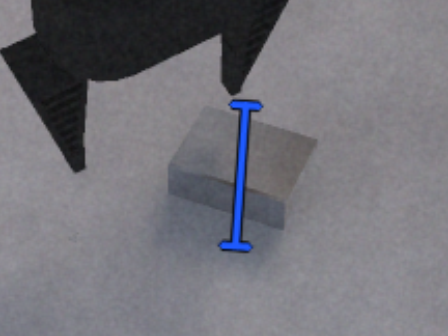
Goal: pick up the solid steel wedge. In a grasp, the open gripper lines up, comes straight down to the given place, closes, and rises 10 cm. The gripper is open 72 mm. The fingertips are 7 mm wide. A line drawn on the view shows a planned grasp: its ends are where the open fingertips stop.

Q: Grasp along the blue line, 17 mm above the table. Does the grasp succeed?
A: No
